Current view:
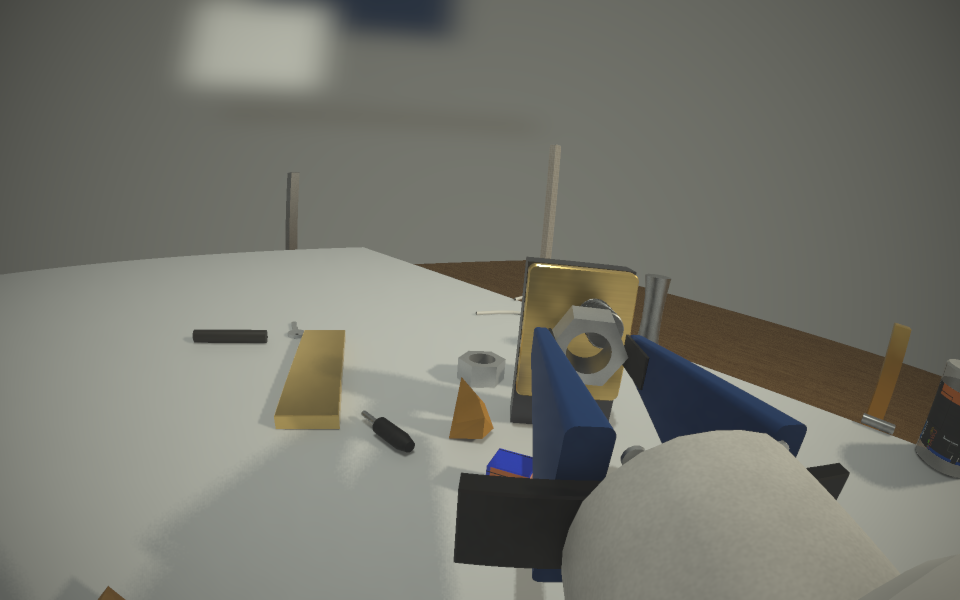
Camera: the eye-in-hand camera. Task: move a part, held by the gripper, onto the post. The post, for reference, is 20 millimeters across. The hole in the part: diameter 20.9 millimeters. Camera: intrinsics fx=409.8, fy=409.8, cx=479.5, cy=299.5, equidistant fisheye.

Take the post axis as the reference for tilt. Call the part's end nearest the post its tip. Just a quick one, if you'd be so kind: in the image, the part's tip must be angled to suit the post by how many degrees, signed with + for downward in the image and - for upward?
+6°
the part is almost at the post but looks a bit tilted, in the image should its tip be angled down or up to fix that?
its tip should be angled down.
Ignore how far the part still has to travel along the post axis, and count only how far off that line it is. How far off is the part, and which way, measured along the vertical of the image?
2.5 mm toward the bottom
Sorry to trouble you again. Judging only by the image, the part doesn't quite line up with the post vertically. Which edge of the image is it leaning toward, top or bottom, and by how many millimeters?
Bottom, 2.5 mm
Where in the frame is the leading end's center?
(585, 338)
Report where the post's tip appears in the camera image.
(605, 330)
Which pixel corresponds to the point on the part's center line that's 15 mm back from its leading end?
(588, 351)
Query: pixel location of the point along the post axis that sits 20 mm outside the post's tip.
(616, 344)
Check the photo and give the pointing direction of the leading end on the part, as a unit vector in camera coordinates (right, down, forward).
[0.16, -0.32, 0.93]
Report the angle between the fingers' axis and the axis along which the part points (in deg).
8°
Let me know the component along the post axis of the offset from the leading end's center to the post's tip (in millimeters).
3.9 mm
